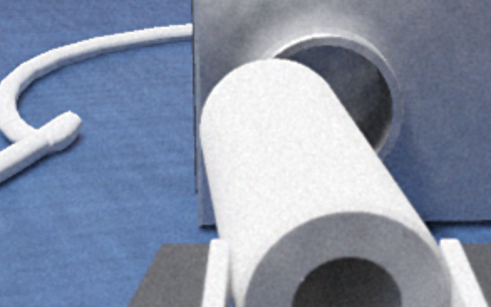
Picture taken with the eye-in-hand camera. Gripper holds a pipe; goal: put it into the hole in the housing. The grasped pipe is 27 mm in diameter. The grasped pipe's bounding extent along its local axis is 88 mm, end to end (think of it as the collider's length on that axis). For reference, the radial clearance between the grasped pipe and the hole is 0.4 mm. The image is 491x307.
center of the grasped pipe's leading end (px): (271, 130)
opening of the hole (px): (325, 113)
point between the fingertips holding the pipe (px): (334, 284)
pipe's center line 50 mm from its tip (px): (306, 213)
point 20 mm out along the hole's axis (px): (335, 138)
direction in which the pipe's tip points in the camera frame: [-0.10, -0.33, 0.94]

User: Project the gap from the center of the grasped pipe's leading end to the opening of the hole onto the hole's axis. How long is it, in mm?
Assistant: Unclear when looking along the axis: about 11 to 38 mm. A look from the side would settle it.
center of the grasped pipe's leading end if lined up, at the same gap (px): (334, 135)
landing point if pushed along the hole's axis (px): (267, 108)
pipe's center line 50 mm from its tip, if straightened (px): (288, 212)

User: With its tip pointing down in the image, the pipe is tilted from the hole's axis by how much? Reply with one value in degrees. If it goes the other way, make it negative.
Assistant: -0.2

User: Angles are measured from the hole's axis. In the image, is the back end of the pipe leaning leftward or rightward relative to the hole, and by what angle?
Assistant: Rightward, 3.0°

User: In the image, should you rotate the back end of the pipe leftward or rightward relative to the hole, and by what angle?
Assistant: Leftward, 3.0°

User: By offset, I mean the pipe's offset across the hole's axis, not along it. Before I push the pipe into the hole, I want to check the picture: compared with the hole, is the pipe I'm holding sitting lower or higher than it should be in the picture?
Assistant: higher

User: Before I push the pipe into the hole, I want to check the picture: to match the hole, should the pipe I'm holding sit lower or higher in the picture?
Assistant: lower
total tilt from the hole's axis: 3.0°
